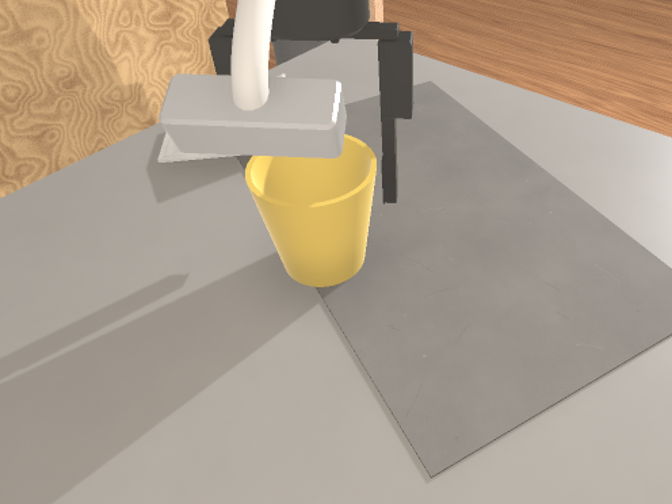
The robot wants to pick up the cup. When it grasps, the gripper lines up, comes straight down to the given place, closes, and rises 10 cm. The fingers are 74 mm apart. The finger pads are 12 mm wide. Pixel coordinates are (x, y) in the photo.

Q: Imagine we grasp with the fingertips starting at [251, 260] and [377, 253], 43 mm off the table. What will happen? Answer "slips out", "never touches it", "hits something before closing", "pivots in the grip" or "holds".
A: slips out
